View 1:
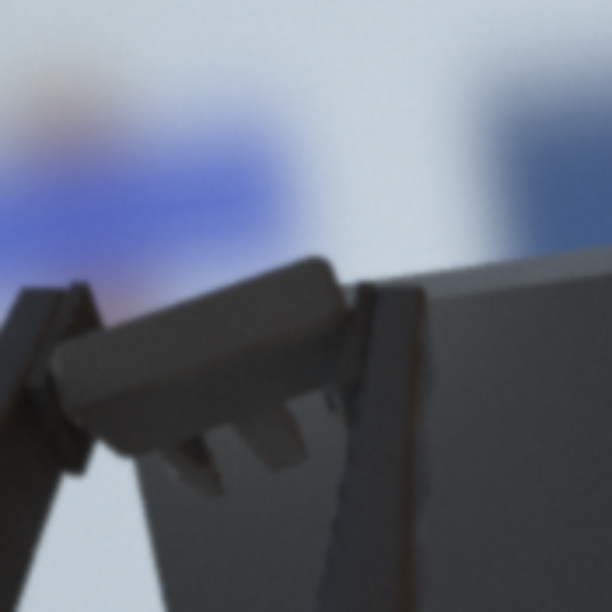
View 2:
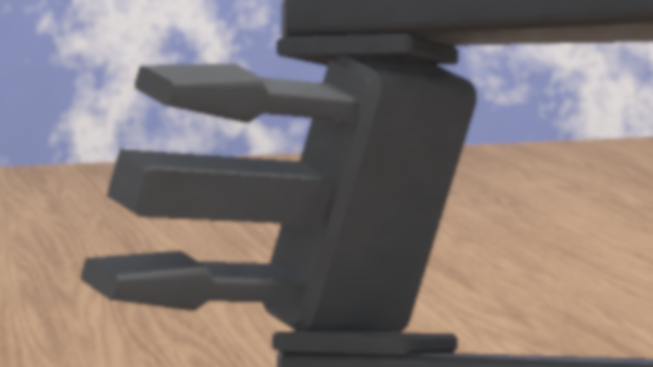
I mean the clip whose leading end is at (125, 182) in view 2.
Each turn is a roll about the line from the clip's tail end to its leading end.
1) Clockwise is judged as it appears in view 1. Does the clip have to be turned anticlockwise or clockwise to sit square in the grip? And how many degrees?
clockwise, 22°

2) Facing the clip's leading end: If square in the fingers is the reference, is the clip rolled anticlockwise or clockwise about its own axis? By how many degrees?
clockwise, 22°

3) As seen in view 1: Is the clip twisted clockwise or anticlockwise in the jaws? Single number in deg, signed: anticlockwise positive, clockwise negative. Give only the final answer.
22
